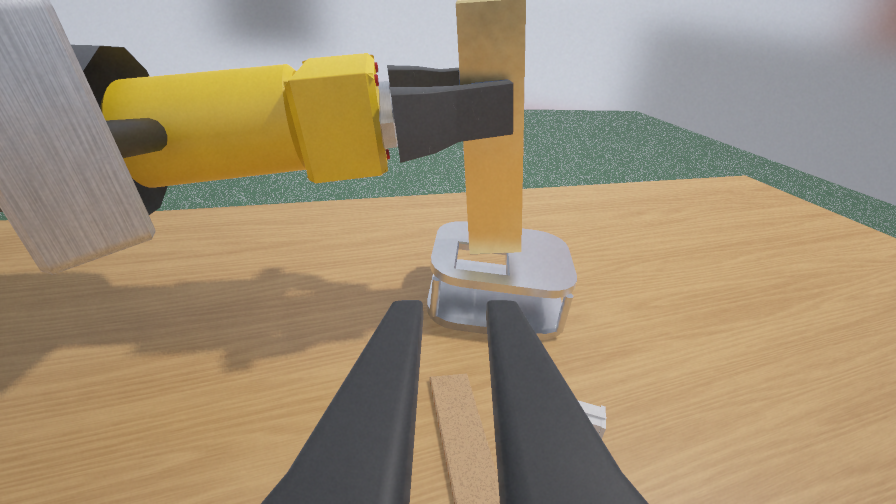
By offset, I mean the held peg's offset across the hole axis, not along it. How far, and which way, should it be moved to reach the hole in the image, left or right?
5 mm left
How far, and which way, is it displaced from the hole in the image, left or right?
5 mm right
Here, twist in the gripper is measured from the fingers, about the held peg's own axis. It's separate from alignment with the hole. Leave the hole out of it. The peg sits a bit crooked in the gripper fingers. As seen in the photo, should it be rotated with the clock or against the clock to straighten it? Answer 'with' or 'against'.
against
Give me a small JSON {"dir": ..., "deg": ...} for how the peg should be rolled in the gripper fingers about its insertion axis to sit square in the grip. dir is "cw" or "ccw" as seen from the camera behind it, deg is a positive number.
{"dir": "ccw", "deg": 10.2}
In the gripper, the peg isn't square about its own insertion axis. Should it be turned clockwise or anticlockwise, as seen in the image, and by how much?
anticlockwise, 10.2°
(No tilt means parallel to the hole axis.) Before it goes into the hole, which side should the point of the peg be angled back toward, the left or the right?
It should be angled back toward the left.
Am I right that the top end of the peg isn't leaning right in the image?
Yes
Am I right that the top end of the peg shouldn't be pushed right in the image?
No
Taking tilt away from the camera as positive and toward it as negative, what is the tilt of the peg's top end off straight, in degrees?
-3.2°
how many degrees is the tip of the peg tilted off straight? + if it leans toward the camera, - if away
-3.2°
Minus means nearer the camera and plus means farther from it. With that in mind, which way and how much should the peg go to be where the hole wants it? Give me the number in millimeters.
-8 mm
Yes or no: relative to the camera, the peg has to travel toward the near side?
Yes
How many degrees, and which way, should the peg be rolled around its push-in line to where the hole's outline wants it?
3.4° clockwise.
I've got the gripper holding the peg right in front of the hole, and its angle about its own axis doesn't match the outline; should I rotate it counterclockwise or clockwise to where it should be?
Rotate it 3.4° clockwise.
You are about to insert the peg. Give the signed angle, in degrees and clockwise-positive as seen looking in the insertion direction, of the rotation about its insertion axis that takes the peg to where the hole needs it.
+3.4°
